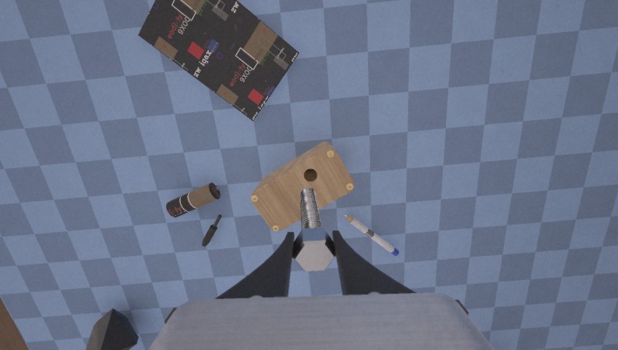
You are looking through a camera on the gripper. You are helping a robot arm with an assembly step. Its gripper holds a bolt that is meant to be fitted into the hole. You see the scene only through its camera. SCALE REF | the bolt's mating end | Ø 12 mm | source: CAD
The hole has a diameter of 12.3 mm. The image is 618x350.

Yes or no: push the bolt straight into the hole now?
No. Swing the bolt's rear end 3.3° left and 8.2° toward the camera, pivoting on its tip. Shift the bolt 2.3 mm right and 3.3 mm toward the camera. Then guide it straight in.
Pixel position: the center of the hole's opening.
[310, 175]
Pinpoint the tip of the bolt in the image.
[307, 193]
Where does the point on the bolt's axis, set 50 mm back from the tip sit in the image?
[312, 236]
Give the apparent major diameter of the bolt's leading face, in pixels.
15 px
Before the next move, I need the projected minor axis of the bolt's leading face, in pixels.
14 px
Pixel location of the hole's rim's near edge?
[310, 168]
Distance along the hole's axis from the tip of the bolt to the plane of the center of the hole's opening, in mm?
Hard to tell from nearly end-on: roughly 28 to 51 mm. A side view would settle it.
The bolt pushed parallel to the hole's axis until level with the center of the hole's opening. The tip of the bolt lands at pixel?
[308, 178]
